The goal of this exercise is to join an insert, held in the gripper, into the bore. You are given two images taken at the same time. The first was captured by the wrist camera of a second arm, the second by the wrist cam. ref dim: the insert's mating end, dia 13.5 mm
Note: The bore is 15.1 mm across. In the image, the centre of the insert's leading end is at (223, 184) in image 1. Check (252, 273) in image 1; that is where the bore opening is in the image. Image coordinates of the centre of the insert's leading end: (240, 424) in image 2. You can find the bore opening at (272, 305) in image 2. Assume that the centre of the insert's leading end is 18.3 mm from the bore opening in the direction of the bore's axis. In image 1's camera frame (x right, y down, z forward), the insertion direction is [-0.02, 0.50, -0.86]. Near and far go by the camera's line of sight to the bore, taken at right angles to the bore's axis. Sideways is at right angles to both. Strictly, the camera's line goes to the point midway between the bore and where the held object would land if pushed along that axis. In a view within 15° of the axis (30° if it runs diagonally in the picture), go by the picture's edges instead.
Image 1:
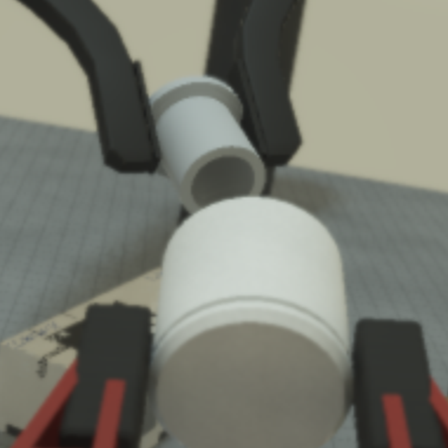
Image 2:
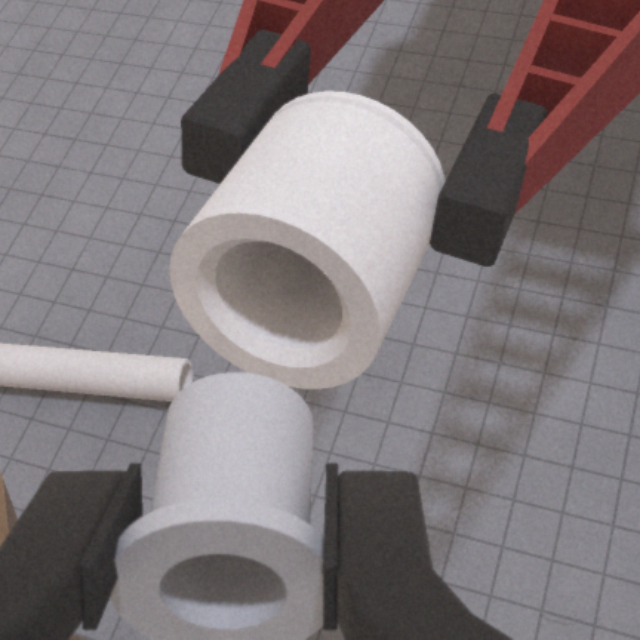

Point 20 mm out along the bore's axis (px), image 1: (252, 199)
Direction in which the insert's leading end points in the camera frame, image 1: [0.32, 0.54, -0.77]
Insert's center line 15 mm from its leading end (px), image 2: (226, 565)
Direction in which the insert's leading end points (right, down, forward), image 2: [0.00, -0.59, 0.81]
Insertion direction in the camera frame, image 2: [0.35, -0.57, 0.74]
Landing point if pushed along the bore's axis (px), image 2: (314, 296)
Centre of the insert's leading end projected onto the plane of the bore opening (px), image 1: (219, 251)
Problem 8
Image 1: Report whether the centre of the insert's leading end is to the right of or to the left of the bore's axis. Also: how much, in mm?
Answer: Left, 4.6 mm
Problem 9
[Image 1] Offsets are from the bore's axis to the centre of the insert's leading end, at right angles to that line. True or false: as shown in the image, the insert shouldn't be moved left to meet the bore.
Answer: True
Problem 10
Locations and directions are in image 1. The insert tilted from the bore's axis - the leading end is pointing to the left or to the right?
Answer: Right
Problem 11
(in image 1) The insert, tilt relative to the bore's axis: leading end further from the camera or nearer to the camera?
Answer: Further
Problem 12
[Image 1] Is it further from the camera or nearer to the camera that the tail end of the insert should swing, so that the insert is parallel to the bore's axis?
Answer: Further
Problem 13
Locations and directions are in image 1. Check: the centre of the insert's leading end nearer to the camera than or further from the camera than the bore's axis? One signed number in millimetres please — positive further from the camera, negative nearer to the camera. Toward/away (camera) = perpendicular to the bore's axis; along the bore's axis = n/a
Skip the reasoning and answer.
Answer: -3.5
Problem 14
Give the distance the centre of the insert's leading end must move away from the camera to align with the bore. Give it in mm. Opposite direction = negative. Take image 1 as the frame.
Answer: +3.5
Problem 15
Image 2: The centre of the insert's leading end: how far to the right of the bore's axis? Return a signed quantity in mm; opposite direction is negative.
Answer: +3.3
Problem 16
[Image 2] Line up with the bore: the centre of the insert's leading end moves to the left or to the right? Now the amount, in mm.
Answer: Left, 3.3 mm
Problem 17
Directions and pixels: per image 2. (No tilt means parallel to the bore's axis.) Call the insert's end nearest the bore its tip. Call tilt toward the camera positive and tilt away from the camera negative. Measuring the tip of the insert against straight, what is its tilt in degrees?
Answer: -10°
